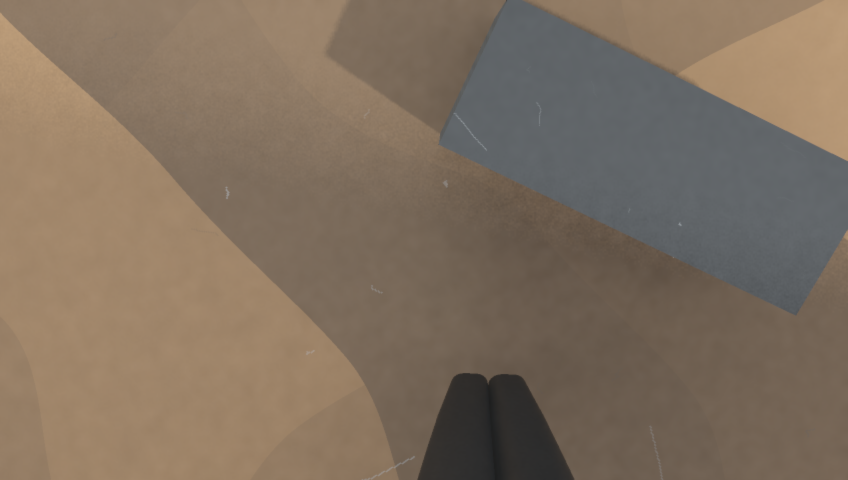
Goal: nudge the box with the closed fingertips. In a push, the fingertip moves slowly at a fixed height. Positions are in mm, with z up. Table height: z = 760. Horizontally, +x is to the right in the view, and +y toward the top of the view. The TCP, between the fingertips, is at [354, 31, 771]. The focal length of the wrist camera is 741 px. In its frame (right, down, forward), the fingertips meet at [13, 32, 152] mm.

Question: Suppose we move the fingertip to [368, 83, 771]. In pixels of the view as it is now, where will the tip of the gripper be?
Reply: [567, 140]

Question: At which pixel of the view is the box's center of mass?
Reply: [630, 152]

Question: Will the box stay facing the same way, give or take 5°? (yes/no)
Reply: no

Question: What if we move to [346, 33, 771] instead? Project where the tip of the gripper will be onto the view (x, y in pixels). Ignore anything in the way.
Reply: [450, 388]
